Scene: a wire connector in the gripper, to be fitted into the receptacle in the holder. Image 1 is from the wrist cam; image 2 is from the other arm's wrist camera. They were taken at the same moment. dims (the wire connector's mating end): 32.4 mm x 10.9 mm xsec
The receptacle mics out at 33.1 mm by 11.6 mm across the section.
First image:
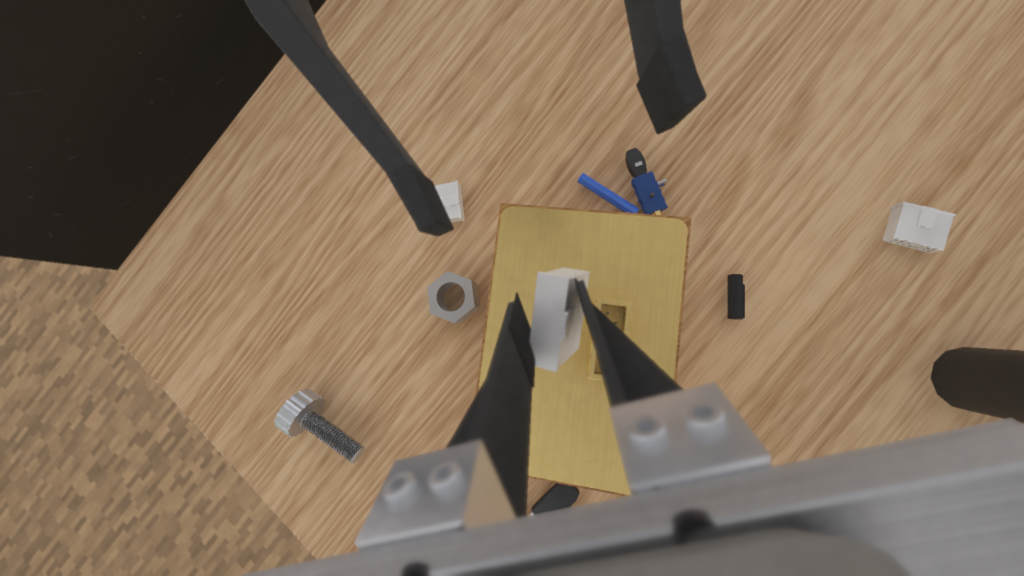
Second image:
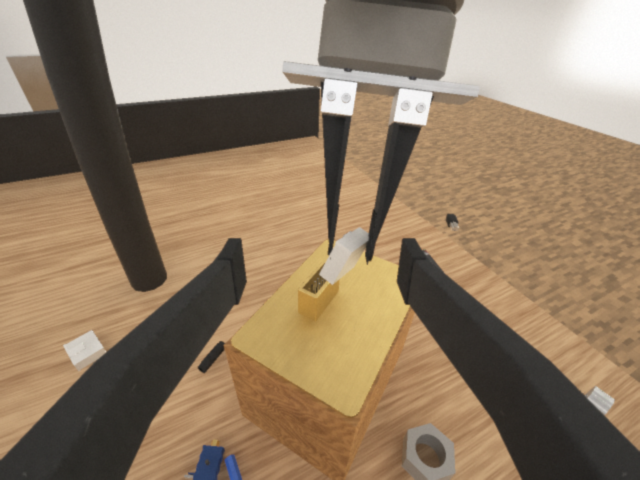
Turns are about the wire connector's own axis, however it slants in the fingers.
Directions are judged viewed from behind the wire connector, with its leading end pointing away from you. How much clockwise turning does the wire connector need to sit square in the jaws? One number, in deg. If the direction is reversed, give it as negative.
-26.1
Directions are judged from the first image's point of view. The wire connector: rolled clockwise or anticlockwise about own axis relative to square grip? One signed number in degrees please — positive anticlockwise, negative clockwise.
-26.1
